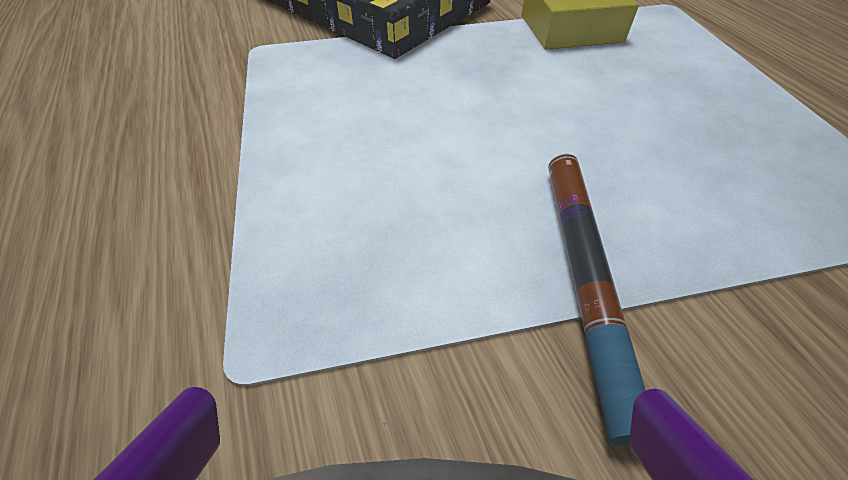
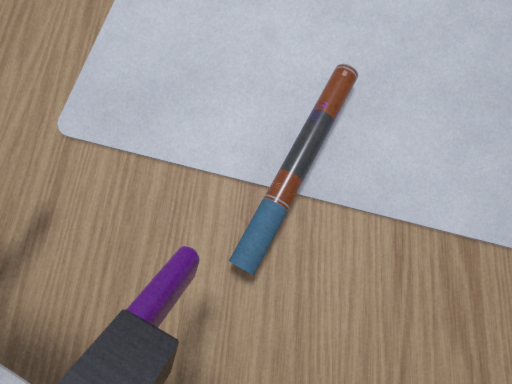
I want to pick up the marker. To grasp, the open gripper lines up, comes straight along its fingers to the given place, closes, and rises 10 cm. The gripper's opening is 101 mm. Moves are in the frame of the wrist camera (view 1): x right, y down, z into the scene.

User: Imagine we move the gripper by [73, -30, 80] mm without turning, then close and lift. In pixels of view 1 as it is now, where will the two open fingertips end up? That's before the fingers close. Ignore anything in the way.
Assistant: [475, 273] and [705, 273]

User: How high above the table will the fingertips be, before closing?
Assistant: 10 mm

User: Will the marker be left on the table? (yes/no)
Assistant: no

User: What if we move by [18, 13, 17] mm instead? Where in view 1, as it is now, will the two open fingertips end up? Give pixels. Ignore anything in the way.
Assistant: [310, 437] and [660, 438]

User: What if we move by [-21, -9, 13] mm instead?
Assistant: [169, 365] and [530, 367]

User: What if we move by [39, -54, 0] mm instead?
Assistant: [379, 198] and [786, 199]

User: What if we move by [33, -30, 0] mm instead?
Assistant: [352, 296] and [759, 298]

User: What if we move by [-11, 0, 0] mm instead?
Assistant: [178, 417] and [584, 419]

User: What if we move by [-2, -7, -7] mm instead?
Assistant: [197, 401] and [632, 402]
